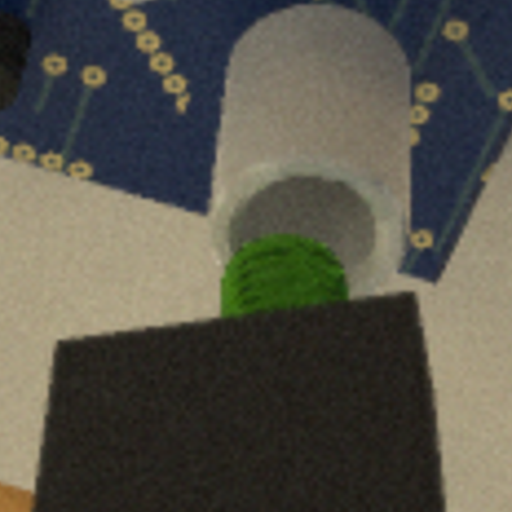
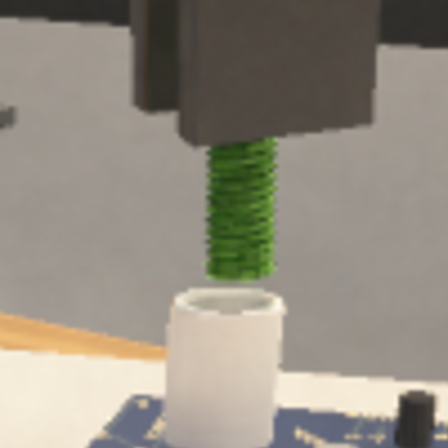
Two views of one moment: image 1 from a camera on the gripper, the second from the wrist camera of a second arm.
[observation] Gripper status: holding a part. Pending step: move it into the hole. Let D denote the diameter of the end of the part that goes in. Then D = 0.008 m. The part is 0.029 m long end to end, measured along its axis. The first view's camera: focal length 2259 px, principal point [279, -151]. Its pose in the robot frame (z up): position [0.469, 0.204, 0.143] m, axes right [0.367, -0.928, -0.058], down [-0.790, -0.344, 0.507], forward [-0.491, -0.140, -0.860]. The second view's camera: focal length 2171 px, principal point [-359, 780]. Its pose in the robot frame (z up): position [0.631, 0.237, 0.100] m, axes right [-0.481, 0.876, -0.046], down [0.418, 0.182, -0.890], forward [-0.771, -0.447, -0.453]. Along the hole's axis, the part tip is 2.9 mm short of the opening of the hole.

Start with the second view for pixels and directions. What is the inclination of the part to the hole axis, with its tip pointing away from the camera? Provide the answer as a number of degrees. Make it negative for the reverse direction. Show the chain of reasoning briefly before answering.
If it were straight, the part would be seen about 76° from end-on
It's seen about 75° from end-on
Its rear end leans 76 - 75 = 1° closer to the camera, so its tip points farther from the camera
Final answer: +1

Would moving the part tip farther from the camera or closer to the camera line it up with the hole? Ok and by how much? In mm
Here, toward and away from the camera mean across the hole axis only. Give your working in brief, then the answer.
The second view: tip at [240, 273], hole at [227, 300]
The first view: tip at [284, 280], hole at [307, 237]
Let g be the gap along the axis, d the offset away from the second view's camera, and s the offset to the right in the second view
s ≈ 1.2 mm
In the second view it looks 3.1 mm out along the axis: 0.97 g + 0.25 d = 3.1
In the first view it looks 2.7 mm out along the axis: 0.65 g + 0.76 d - 0.06 s = 2.7
Solving: g = 2.9 mm, d = 1.2 mm
Final answer: 1.2 mm closer

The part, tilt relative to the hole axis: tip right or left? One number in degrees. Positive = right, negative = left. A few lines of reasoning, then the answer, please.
Tip at [240, 273]
10 mm back along its center line: [240, 187]
If it were straight, that would be at [246, 186]
The difference has a component of 5.9 px left
At about 9.11 px/mm, that's 5.9 / 9.11 = 0.6 mm
Its rear end leans asin(0.6 / 10) = 3° that way, so its tip points right
Final answer: +3
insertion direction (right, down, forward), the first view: [0.06, -0.51, 0.86]
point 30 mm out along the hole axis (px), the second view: [248, 32]
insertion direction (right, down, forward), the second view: [0.05, 0.89, 0.45]
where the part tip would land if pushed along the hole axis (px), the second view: [238, 298]
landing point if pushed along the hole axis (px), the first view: [286, 248]

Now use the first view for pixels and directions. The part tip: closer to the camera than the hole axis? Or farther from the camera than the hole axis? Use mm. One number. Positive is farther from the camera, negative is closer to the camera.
+1.1

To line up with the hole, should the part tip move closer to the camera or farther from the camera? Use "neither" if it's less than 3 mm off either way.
neither
